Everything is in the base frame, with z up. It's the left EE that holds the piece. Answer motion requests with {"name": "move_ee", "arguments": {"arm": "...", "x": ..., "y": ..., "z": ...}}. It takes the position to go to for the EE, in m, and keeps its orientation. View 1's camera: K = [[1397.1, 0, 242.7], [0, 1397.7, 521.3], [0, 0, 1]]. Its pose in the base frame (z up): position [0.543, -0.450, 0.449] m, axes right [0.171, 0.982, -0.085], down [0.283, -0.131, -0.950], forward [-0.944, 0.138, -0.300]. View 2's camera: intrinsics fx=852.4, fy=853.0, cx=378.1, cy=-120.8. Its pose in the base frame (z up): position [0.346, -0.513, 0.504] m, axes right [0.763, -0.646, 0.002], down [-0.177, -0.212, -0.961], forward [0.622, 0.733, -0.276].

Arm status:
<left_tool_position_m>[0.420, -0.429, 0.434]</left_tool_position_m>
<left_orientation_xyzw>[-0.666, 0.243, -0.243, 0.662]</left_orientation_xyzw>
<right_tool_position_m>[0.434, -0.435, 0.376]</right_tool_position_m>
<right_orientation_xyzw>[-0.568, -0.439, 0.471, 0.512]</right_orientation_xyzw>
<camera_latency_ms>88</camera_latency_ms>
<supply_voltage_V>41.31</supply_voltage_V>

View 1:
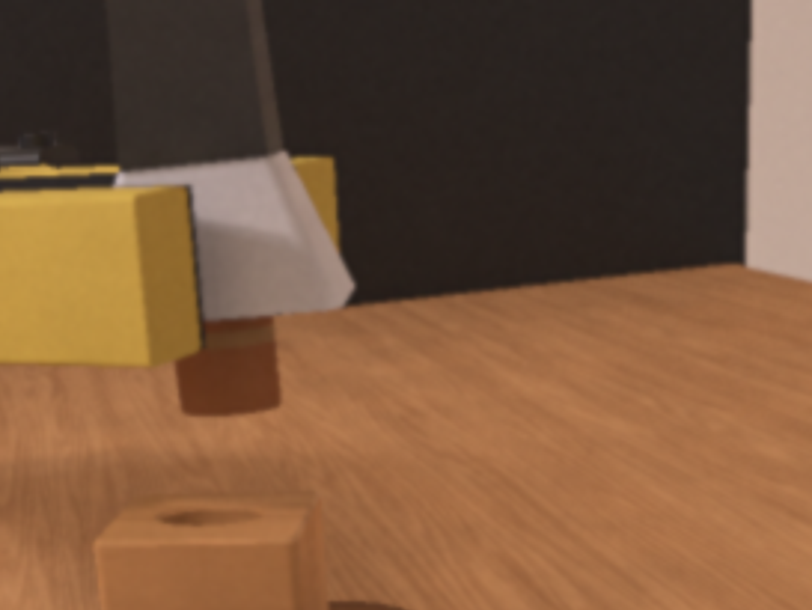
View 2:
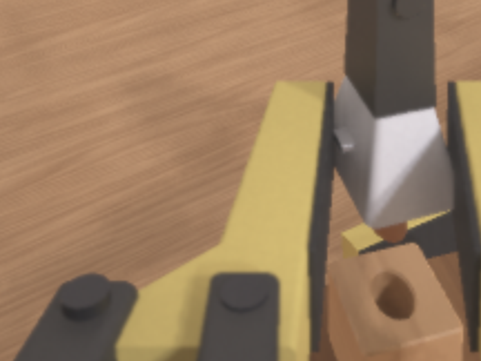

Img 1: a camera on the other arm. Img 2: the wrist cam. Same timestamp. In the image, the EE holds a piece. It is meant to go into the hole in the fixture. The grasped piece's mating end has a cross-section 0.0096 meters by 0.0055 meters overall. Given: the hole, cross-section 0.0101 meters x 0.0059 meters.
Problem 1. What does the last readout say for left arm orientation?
[-0.666, 0.243, -0.243, 0.662]

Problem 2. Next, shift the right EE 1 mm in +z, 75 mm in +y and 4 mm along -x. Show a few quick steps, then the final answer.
Now at [0.434, -0.435, 0.376]
Move by [-0.004, 0.075, 0.001]
x: 0.434 - 0.004 = 0.430
y: -0.435 + 0.075 = -0.360
z: 0.376 + 0.001 = 0.377
=> {"name": "move_ee", "arguments": {"arm": "right", "x": 0.430, "y": -0.360, "z": 0.377}}

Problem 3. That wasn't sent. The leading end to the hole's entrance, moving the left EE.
{"name": "move_ee", "arguments": {"arm": "left", "x": 0.419, "y": -0.432, "z": 0.424}}
